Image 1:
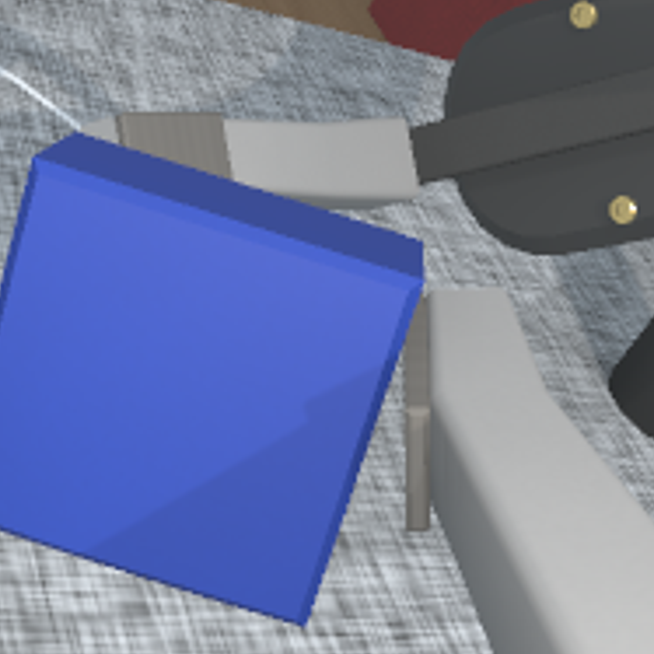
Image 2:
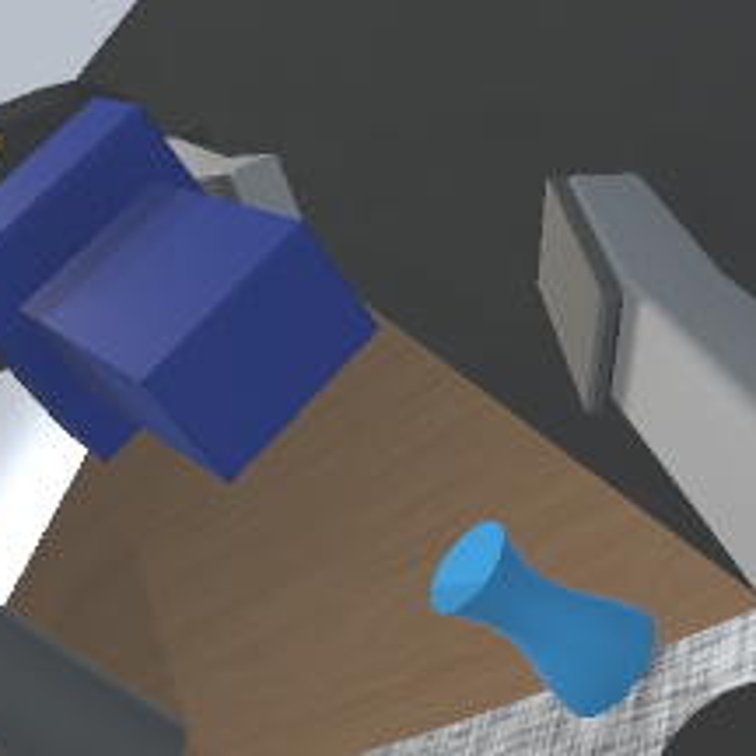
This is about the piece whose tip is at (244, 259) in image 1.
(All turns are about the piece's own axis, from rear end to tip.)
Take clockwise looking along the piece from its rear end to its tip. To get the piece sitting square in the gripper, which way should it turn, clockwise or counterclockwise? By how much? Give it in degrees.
counterclockwise, 19°
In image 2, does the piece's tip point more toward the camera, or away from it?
toward
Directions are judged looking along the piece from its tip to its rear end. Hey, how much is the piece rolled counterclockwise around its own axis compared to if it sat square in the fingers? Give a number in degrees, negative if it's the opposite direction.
19
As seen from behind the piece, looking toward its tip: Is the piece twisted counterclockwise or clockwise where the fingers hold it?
clockwise
